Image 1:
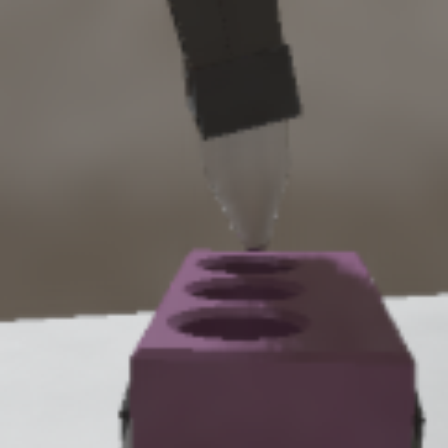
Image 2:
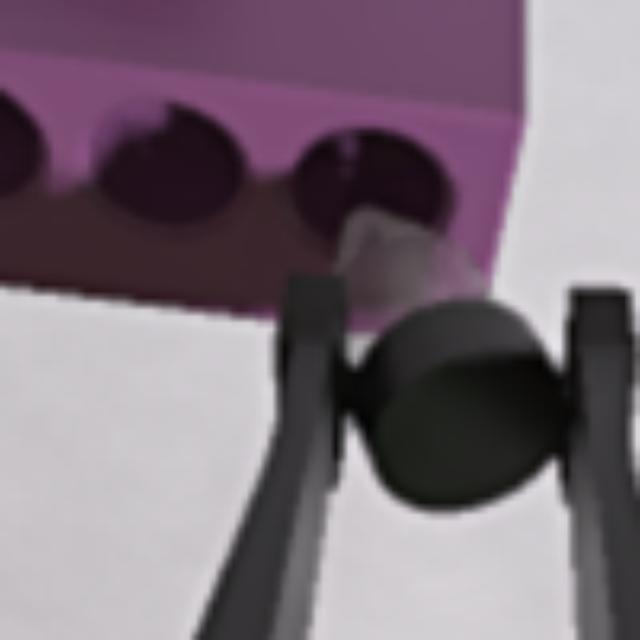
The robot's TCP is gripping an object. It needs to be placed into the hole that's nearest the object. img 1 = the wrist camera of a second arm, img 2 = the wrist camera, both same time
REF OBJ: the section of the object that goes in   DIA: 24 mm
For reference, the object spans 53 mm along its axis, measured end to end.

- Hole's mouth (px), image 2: [365, 198]

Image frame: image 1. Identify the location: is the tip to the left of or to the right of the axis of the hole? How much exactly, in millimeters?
2.1 mm right
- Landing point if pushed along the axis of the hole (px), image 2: [366, 208]
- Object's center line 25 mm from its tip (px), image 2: [411, 314]

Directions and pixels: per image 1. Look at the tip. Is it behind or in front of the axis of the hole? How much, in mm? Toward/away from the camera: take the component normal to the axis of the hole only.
0.2 mm behind
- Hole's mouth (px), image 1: [248, 264]

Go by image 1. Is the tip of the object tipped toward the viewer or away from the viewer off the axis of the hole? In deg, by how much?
20 degrees toward
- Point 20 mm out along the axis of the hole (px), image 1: [249, 188]
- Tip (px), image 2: [364, 224]

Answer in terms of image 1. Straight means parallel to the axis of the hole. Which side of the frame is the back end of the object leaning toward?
Left

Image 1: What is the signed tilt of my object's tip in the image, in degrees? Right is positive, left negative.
7°
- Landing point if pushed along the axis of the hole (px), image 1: [256, 263]
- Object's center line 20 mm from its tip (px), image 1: [248, 176]
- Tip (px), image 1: [256, 249]
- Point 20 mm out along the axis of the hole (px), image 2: [355, 280]
